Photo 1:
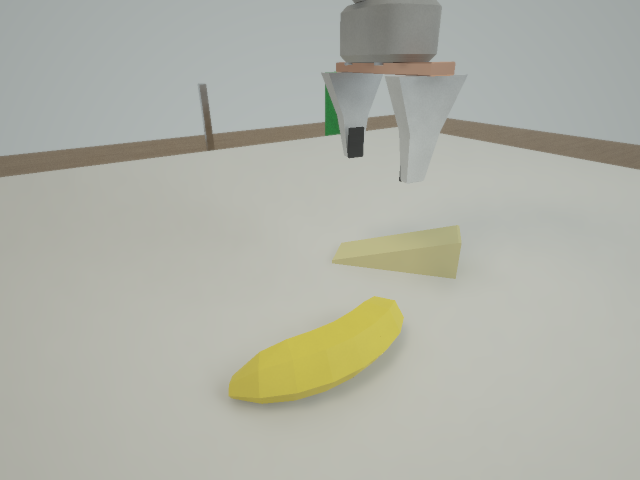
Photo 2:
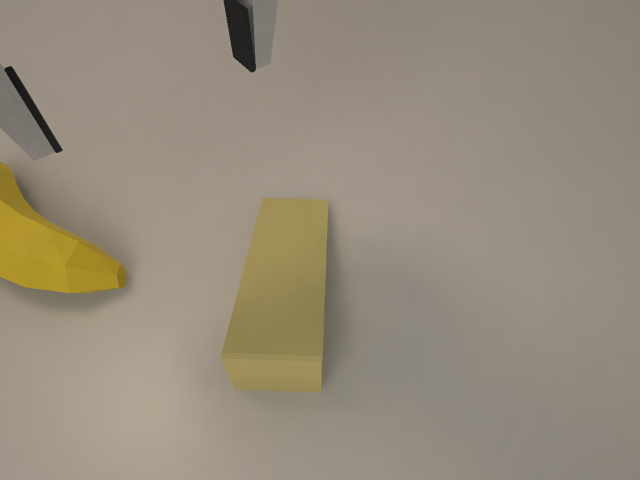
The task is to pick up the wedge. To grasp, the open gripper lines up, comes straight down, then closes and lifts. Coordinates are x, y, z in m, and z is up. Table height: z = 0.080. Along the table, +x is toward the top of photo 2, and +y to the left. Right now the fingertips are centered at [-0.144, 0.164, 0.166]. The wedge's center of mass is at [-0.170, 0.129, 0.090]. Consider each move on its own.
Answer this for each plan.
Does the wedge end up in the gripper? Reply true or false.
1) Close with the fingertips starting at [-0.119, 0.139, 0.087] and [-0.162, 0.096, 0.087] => false
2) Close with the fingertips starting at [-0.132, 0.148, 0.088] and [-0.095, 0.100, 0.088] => false
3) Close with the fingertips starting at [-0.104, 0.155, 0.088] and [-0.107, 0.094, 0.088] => false
